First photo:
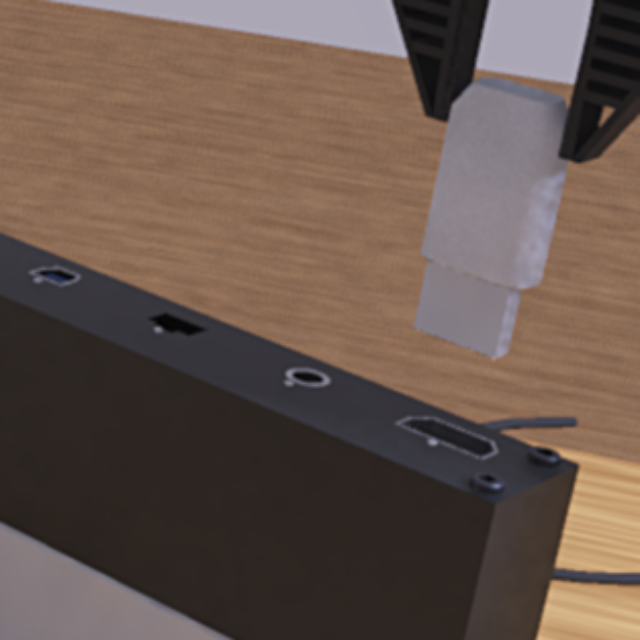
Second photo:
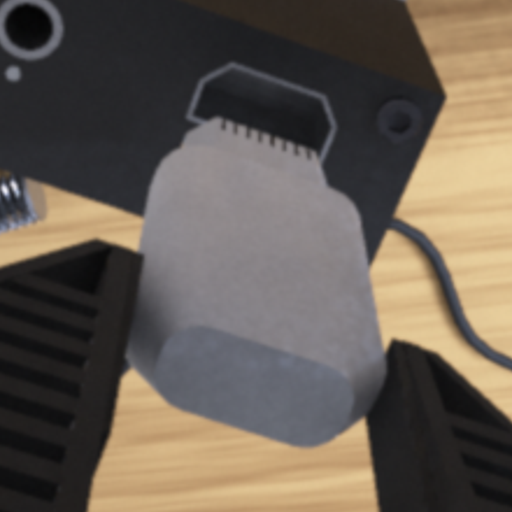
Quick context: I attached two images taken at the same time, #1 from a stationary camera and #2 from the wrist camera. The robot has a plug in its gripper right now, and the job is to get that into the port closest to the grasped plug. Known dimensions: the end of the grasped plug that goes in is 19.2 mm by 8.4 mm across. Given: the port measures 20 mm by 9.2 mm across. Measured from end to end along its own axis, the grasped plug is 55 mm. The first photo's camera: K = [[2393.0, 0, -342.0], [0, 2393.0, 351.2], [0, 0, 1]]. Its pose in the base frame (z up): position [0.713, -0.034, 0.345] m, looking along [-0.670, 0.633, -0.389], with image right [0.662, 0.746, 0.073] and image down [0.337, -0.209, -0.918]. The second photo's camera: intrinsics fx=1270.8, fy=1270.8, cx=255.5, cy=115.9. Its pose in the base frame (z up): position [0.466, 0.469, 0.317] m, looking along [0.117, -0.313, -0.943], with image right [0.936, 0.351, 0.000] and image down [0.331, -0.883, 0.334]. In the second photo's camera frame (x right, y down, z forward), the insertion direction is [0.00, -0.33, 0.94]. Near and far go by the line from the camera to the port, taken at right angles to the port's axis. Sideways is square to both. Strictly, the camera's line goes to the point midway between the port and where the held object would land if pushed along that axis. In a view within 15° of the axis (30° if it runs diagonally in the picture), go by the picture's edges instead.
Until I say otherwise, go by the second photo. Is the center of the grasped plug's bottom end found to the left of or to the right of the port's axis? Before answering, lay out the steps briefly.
Tip at (254, 162), port at (266, 110)
Gap along the axis ≈ 21.6 mm
Pushed straight in, it lands at (254, 107)
Its miss has a component of 11.4 px to the left
Scale that way ≈ 6.86 px/mm
Offset = 11.4 / 6.86 = 1.7 mm
Answer: left

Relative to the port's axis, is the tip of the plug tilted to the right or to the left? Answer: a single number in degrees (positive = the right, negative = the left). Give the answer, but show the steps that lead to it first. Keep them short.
Tip at (254, 162)
50 mm back along its center line: (254, 360)
If it were straight, that would be at (254, 360)
The difference has a component of 0.0 px to the left
At about 10.8 px/mm, that's 0.0 / 10.8 = 0.0 mm
Its back end leans asin(0.0 / 50) = 0° that way
Answer: 0
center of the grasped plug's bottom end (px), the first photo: (464, 339)
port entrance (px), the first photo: (450, 435)
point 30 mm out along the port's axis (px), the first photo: (479, 305)
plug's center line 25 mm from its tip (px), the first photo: (488, 228)
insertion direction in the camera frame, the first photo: [-0.07, 0.92, 0.39]
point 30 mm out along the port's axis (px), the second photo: (268, 191)
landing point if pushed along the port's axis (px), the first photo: (443, 432)

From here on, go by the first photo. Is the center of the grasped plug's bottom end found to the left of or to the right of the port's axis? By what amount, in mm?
1.6 mm left

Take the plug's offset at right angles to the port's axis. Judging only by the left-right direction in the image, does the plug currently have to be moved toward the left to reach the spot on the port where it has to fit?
No
